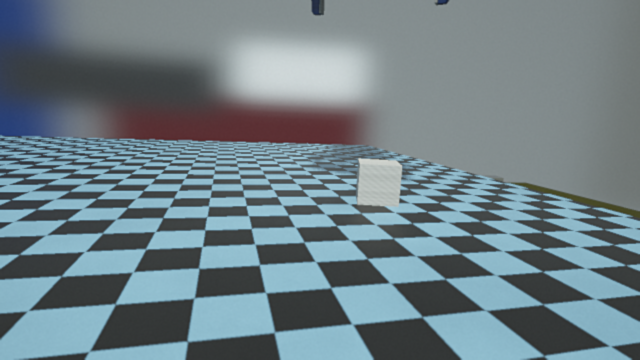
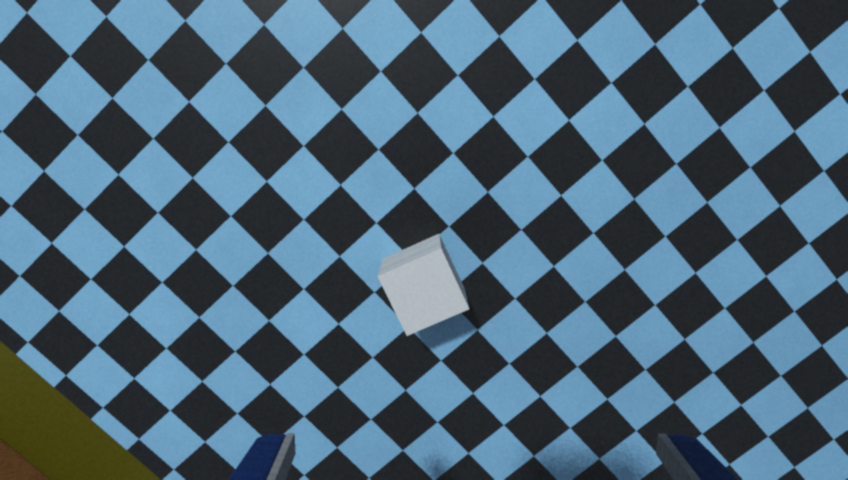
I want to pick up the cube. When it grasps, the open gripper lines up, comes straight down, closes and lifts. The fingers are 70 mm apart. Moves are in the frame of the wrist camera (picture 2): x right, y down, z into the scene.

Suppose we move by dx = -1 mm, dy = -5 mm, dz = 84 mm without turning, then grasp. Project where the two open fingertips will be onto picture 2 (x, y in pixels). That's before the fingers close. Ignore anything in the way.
[351, 336] and [550, 337]

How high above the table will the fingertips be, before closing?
32 mm

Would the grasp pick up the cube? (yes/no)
no

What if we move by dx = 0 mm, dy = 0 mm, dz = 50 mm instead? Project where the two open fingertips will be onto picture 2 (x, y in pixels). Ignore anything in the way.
[337, 375] and [581, 375]

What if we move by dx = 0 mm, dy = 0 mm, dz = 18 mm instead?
[314, 412] and [621, 412]

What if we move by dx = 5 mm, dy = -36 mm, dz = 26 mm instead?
[340, 255] and [629, 255]

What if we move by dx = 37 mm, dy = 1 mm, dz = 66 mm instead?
[461, 367] and [682, 367]
